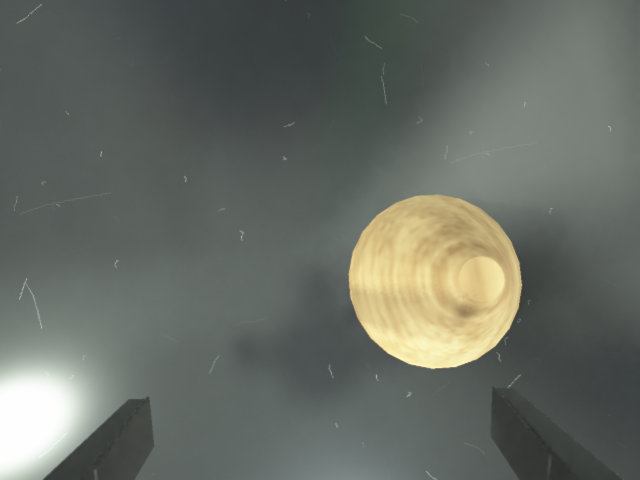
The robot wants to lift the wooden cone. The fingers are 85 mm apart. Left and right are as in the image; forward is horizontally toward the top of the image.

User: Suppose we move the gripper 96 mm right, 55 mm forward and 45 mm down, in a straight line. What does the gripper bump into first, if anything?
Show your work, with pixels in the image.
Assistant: Path of the gripper's tip: (322, 416) to (578, 223)
Height above the table: 63 mm to 19 mm
After 89 mm, a finger hits the wooden cone at (406, 281).
Answer: The wooden cone

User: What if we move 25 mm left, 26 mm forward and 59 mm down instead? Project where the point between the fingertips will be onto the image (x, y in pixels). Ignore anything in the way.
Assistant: (257, 301)

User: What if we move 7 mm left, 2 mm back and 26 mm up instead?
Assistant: (287, 476)

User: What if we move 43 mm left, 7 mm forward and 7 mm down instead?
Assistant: (160, 382)
